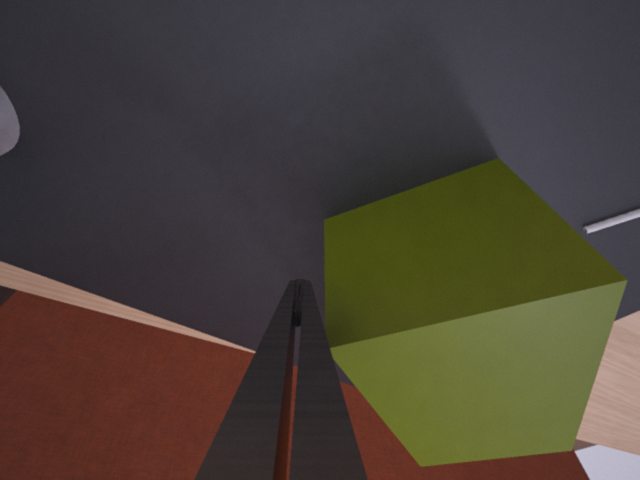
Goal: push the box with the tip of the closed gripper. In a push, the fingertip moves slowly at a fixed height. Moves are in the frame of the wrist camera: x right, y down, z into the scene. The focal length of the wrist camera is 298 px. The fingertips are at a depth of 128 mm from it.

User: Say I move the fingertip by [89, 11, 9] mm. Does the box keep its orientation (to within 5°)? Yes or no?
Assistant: No
